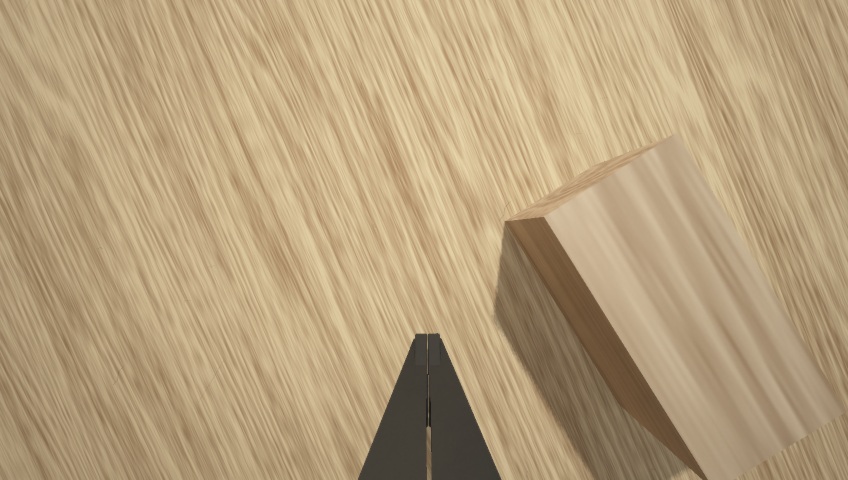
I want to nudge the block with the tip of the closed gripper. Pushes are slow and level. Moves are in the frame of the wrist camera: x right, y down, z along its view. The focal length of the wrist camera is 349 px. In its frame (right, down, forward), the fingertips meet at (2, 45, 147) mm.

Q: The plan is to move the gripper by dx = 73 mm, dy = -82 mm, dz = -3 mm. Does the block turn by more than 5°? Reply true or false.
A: true

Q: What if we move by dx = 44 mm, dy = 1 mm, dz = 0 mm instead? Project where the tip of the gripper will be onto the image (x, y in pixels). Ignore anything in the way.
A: (531, 350)

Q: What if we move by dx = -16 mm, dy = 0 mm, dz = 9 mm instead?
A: (391, 341)

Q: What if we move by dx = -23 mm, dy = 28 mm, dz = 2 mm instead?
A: (373, 411)
